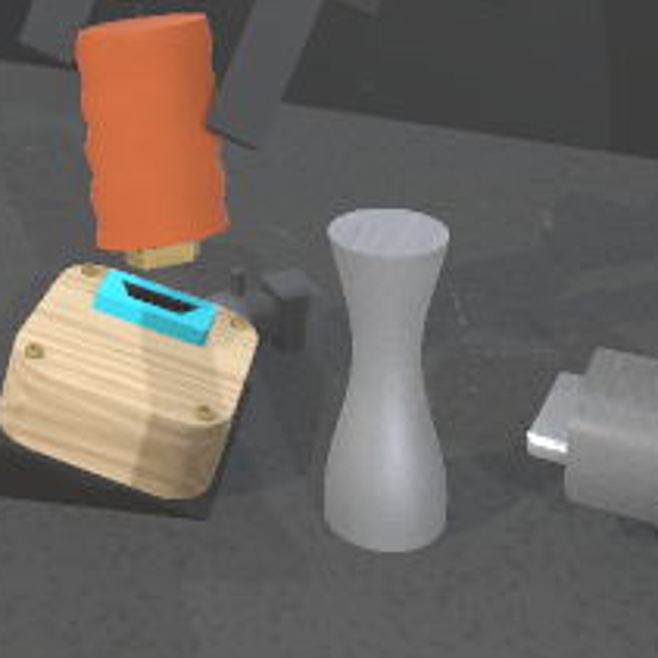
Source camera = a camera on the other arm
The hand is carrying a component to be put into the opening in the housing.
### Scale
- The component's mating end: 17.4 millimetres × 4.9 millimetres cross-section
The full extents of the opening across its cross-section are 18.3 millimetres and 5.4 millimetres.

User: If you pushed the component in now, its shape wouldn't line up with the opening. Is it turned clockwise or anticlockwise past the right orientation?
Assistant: It's turned anticlockwise past it.

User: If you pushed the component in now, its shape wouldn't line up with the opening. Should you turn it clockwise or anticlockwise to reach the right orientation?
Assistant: Turn it clockwise.

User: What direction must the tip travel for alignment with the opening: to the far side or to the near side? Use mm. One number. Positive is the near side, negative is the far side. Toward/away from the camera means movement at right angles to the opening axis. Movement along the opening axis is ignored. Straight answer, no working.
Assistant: 0

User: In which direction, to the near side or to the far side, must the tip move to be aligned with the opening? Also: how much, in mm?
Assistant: 0 mm

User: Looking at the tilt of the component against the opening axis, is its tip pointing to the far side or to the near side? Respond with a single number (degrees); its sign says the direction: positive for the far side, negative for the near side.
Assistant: -5

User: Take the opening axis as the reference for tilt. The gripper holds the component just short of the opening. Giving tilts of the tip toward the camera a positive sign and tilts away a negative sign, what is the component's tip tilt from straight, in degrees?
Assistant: +5°

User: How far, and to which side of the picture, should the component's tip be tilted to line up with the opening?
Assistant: 21° to the left

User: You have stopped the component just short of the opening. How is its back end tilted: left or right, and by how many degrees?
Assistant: Left, 21°

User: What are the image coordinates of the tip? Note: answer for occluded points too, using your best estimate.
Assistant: [166, 261]

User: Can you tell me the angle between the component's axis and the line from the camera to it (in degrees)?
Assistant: 69

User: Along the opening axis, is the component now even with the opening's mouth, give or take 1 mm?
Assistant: No

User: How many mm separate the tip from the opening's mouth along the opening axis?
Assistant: 10 mm

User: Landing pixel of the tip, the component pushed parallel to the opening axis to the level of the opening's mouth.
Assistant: [156, 299]

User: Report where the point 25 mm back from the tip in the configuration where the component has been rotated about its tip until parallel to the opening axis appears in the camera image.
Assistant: [194, 163]
